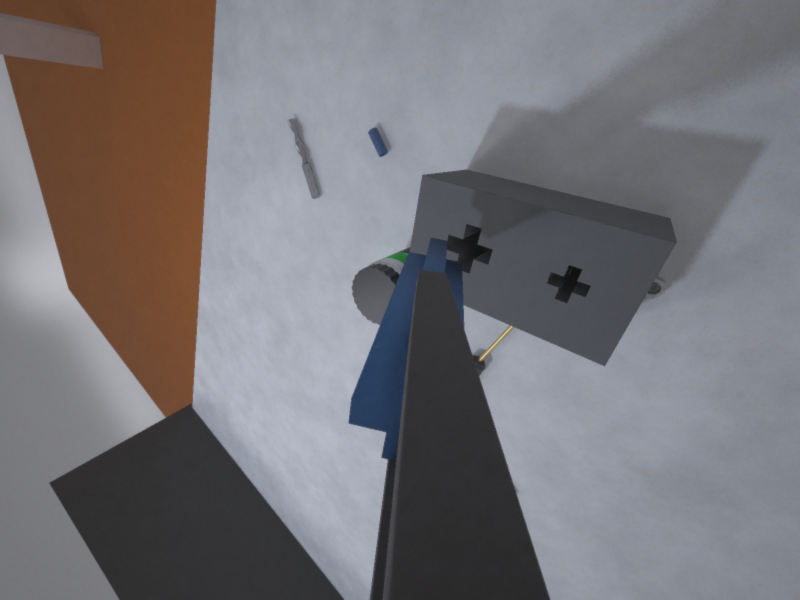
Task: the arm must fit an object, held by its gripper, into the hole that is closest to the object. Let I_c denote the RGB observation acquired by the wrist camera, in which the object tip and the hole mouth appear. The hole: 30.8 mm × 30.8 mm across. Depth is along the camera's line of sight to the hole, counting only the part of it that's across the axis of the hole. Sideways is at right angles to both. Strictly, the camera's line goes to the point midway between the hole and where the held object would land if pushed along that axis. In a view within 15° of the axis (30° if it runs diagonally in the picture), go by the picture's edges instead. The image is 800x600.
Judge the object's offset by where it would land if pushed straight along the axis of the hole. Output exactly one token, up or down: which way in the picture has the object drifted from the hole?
up
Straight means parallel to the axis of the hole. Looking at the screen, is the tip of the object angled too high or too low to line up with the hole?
Too high
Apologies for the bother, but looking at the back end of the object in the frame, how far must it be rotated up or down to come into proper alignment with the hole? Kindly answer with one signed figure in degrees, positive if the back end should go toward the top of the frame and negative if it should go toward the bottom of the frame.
+16.6°
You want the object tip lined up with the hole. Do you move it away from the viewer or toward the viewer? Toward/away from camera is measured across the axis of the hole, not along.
Toward
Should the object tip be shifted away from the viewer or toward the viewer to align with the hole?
Toward
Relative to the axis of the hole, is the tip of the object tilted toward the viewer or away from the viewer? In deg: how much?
Away, 19.8°
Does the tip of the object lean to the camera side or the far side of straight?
It leans to the far side, by 19.8°.
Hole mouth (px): (468, 249)
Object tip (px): (433, 264)
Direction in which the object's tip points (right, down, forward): [0.15, -0.45, 0.88]
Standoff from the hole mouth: 40.1 mm
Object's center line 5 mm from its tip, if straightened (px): (429, 267)
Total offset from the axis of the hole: 2.9 mm
